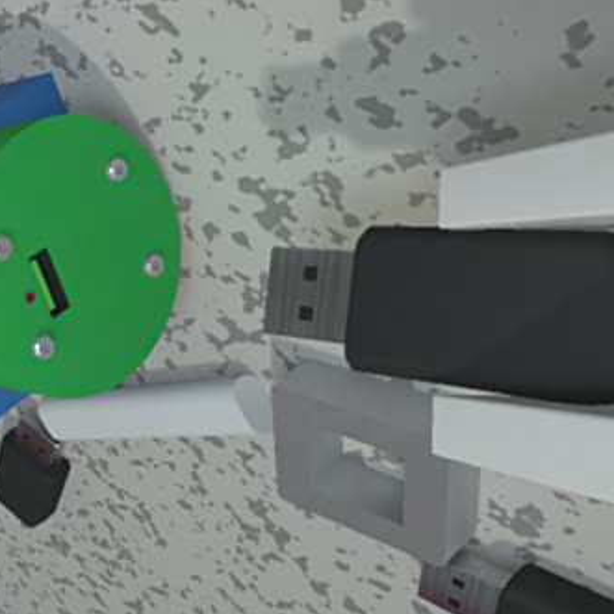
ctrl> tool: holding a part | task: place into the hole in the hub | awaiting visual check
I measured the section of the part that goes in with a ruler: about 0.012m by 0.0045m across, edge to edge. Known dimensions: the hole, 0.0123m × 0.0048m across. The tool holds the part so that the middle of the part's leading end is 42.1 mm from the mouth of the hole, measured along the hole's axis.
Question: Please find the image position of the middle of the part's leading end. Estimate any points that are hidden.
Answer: [276, 290]

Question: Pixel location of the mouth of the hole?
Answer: [49, 283]

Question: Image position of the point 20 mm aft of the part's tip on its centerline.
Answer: [442, 305]

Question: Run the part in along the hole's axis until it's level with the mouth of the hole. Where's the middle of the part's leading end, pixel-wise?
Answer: [49, 283]

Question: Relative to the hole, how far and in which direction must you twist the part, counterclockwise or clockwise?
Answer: Twist it 30.8° counterclockwise.

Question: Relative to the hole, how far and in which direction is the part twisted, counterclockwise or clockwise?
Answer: It's twisted 30.8° clockwise.

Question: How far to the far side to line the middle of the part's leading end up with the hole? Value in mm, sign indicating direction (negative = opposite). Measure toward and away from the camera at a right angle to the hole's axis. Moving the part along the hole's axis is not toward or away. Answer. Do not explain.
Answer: 0

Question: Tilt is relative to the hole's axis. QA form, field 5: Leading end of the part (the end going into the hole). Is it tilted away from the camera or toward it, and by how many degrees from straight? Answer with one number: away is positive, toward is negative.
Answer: -2.4°

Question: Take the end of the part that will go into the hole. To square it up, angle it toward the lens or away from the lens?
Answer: Away from the lens

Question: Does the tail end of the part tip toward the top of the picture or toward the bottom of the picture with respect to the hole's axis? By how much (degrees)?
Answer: 3.5 deg down

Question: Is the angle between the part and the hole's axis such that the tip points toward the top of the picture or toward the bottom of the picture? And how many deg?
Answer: 3.5 deg up

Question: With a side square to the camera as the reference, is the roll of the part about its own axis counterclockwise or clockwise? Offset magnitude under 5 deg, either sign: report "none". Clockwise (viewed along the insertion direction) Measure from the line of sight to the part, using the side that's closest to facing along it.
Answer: none

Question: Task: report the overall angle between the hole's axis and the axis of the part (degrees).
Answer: 4.2
